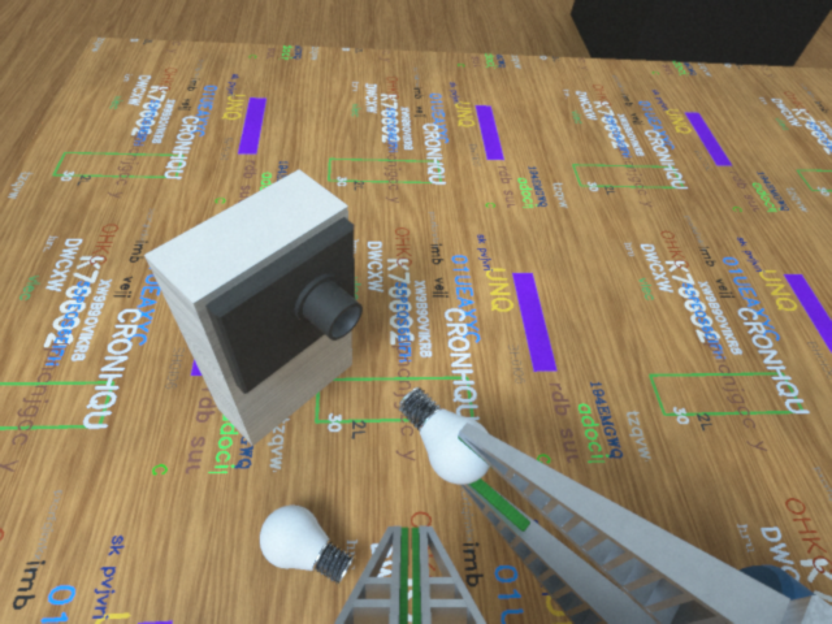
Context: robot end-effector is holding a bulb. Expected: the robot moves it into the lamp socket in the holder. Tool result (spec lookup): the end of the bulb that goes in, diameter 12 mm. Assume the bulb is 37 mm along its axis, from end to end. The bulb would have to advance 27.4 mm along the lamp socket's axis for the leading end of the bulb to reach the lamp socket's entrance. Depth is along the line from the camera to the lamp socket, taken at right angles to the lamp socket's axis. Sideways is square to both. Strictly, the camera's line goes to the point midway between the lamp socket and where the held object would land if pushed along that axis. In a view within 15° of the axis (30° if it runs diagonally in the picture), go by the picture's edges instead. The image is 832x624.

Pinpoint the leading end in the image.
[409, 398]

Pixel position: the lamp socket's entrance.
[346, 322]

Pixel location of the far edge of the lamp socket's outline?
[351, 327]

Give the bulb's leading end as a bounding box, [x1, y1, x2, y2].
[397, 386, 420, 410]

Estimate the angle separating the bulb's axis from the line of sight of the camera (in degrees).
73.3 deg

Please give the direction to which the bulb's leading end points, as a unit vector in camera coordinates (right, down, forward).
[-0.68, -0.62, 0.39]

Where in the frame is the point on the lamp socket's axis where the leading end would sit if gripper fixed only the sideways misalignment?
[404, 372]

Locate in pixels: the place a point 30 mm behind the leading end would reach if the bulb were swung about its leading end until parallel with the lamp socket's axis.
[473, 455]

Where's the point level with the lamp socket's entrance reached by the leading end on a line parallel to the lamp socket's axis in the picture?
[356, 351]

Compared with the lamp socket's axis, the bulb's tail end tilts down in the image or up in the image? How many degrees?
down, 3.9 deg

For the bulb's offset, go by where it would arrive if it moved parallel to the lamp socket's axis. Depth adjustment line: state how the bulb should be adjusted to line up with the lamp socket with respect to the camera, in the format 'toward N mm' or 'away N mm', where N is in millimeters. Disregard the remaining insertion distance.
toward 23.3 mm
